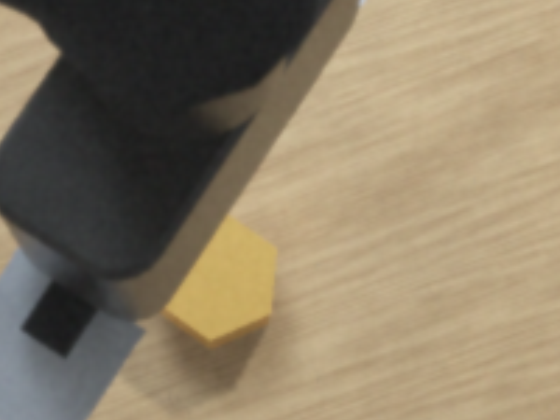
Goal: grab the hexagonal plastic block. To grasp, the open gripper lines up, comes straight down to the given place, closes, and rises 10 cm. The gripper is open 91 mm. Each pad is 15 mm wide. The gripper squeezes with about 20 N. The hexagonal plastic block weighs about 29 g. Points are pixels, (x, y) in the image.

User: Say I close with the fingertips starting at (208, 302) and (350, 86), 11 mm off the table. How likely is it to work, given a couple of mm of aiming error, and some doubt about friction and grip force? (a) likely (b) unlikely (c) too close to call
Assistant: b
